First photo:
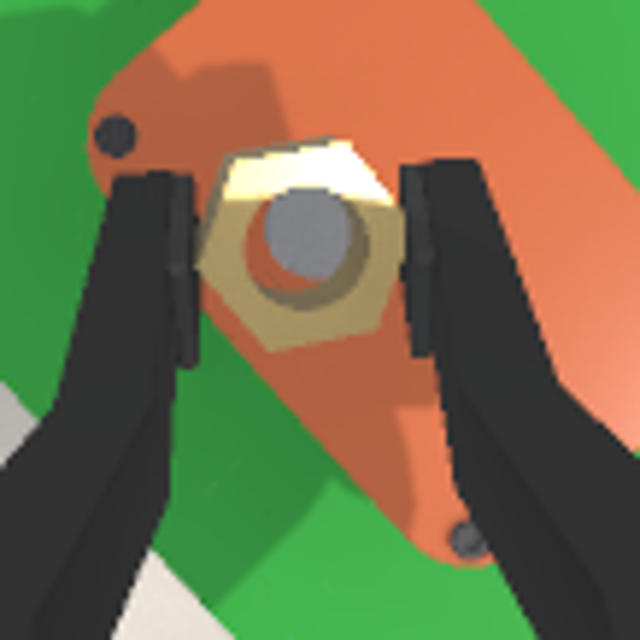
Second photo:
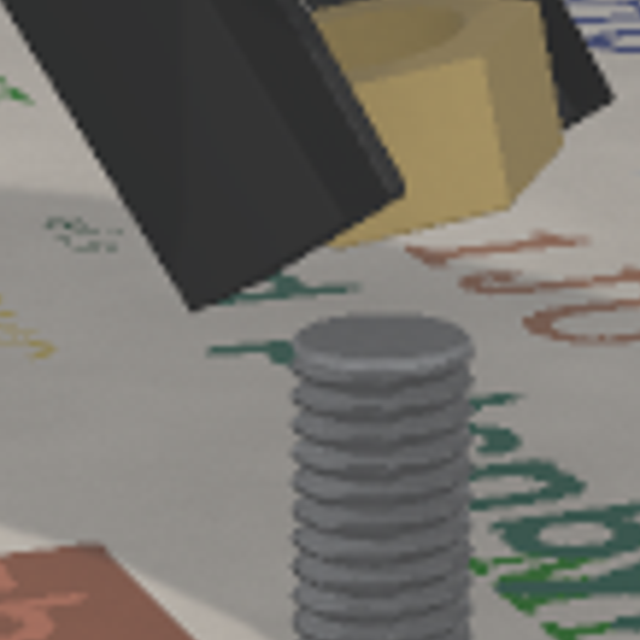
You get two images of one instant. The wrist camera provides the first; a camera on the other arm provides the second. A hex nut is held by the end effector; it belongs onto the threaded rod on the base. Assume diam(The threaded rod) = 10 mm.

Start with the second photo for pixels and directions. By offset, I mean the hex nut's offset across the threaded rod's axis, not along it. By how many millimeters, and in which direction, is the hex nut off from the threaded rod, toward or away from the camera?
2 mm away from the camera
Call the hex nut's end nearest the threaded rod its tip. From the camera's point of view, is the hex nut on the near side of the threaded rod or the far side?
The far side.
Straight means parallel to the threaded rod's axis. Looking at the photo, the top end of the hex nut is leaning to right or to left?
left
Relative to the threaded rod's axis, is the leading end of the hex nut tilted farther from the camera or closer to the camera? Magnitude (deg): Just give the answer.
farther, 4.4°
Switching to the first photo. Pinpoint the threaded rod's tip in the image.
(316, 227)
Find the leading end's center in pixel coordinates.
(291, 233)
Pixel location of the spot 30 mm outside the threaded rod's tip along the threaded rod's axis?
(321, 236)
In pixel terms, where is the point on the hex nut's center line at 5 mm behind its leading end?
(300, 241)
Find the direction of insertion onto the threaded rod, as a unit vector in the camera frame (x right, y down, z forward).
[-0.08, 0.00, 1.00]
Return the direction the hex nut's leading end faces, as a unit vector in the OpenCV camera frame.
[-0.24, -0.12, 0.97]
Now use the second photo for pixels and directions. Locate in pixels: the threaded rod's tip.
(382, 335)
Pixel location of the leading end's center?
(398, 188)
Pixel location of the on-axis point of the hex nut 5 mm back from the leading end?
(381, 100)
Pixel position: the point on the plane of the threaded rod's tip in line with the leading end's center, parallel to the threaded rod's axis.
(398, 324)
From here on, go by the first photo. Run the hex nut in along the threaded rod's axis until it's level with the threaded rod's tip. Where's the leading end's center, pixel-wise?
(291, 231)
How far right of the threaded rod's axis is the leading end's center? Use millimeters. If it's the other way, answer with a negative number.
-2
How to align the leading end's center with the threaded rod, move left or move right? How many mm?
right, 2 mm
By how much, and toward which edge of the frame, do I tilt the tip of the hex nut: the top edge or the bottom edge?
6.7° toward the bottom edge
